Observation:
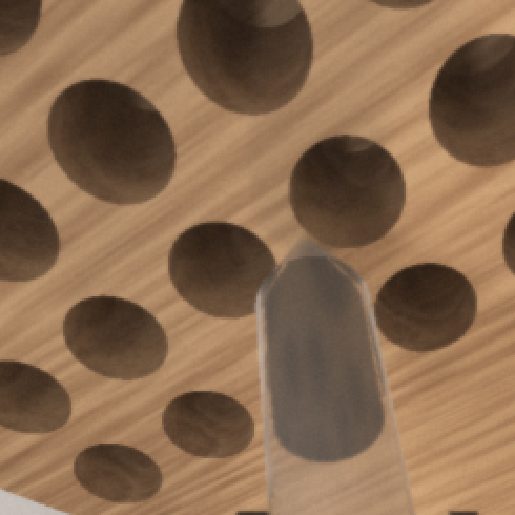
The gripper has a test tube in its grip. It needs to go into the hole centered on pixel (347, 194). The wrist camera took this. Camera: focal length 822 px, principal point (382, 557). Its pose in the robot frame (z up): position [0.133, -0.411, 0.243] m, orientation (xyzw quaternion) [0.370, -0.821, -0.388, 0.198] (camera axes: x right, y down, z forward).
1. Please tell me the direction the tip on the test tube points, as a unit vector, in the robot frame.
[0.06, 0.07, -1.00]

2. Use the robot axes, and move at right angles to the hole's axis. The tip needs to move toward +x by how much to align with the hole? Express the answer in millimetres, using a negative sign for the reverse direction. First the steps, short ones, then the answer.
Move to the right ≈ 9.1 mm, along [-0.69, -0.72, 0.00]
Move away from the viewer ≈ -12.0 mm, along [-0.72, 0.69, 0.00]
x: 9.1 × -0.69 + -12.0 × -0.72 = 2.4 mm
=> 2.4

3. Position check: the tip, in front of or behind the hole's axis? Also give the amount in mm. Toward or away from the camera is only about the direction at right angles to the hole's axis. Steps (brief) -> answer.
Tip at (306, 251), hole at (347, 194)
Gap along the axis ≈ 3.3 mm
Pushed straight in, it lands at (306, 243)
Its miss has a component of 50.3 px away from the viewer
Scale that way ≈ 4.19 px/mm
Offset = 50.3 / 4.19 = 12.0 mm
=> behind, 12.0 mm

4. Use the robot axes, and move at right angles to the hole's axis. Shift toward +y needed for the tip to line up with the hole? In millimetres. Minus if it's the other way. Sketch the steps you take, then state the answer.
Move to the right ≈ 9.1 mm, along [-0.69, -0.72, 0.00]
Move away from the viewer ≈ -12.0 mm, along [-0.72, 0.69, 0.00]
y: 9.1 × -0.72 + -12.0 × 0.69 = -14.8 mm
=> -14.8

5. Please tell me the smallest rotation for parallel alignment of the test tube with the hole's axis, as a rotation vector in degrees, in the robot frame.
[-4, 4, 0]

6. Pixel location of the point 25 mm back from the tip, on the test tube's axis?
(315, 317)

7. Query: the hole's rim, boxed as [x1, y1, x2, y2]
[288, 135, 405, 248]

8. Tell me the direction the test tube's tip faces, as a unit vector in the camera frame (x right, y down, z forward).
[-0.13, -0.78, 0.61]

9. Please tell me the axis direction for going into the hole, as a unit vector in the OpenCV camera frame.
[-0.04, -0.78, 0.62]

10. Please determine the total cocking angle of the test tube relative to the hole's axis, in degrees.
5°
